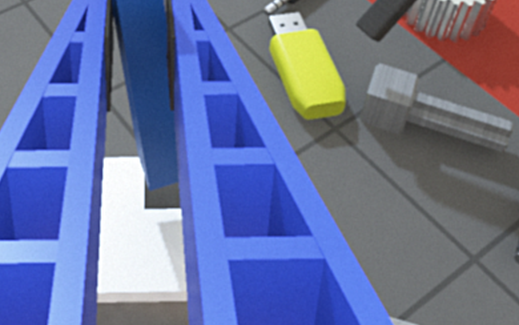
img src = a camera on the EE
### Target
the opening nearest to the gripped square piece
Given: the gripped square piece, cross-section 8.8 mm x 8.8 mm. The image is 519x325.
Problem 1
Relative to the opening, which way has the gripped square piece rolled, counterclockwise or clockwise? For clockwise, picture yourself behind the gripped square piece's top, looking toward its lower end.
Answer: Counterclockwise
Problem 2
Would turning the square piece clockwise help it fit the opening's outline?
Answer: Yes.
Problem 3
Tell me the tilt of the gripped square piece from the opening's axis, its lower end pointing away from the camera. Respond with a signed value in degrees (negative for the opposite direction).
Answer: 0.8
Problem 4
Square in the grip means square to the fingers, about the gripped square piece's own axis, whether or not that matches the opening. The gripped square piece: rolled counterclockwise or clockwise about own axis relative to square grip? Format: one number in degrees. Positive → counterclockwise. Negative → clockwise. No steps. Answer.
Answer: 15.7
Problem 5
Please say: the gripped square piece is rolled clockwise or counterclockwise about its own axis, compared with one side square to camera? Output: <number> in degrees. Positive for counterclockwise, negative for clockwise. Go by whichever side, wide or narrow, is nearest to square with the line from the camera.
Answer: 10.2
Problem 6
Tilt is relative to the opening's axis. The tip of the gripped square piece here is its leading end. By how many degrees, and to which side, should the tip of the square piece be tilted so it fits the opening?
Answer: 5.4° to the left
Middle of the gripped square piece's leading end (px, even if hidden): (161, 172)
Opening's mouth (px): (163, 192)
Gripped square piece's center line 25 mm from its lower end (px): (152, 110)
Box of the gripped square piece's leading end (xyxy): [142, 155, 181, 189]
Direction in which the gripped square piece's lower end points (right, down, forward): [0.09, 0.71, 0.70]
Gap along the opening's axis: 8.8 mm
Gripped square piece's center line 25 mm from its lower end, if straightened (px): (163, 109)
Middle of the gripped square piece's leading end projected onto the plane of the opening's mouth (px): (161, 191)
